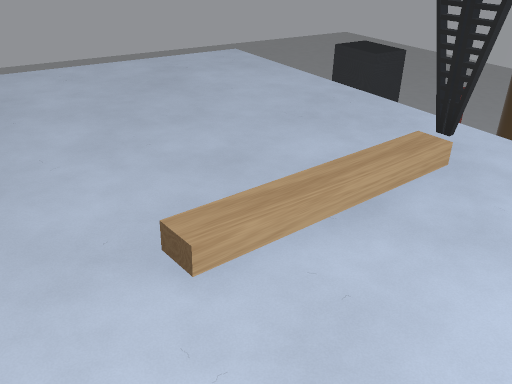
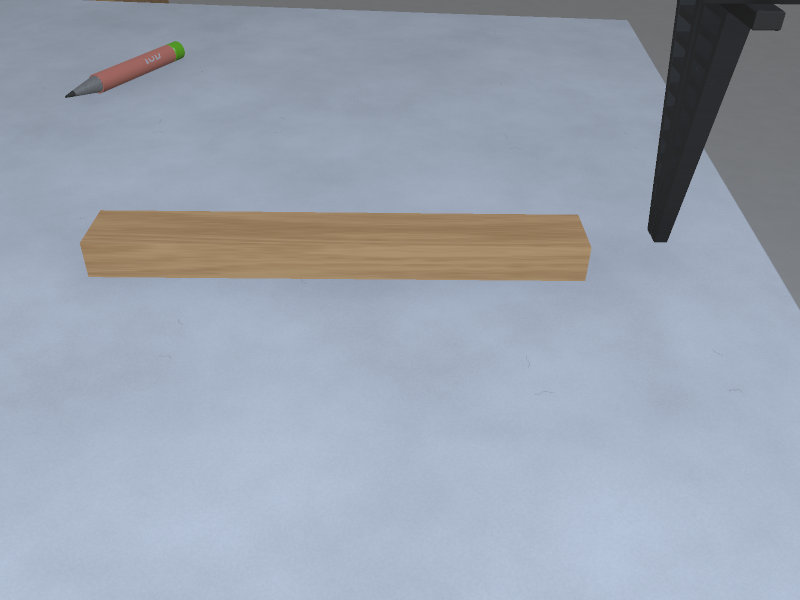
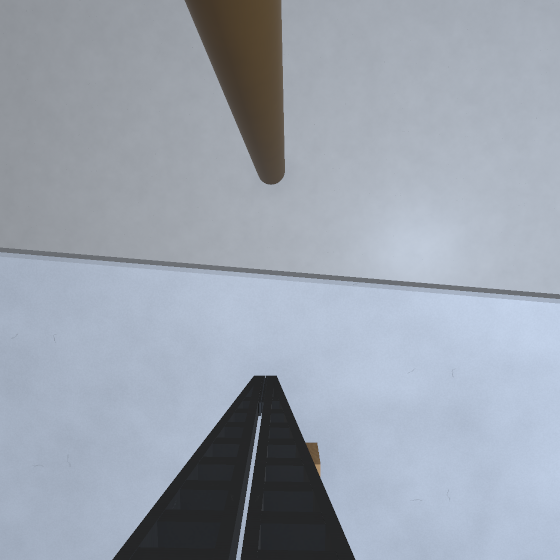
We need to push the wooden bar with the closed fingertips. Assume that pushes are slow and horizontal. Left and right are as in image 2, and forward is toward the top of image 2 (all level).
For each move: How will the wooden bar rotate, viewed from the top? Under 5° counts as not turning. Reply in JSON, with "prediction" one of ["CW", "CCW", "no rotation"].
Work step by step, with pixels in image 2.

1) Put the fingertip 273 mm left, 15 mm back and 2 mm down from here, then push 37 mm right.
Center of mass: (339, 245)
Path: (16, 249) to (105, 250)
The line of the push goes through the center of mass.
That leaves almost no lever to turn it.
Answer: {"prediction": "no rotation"}
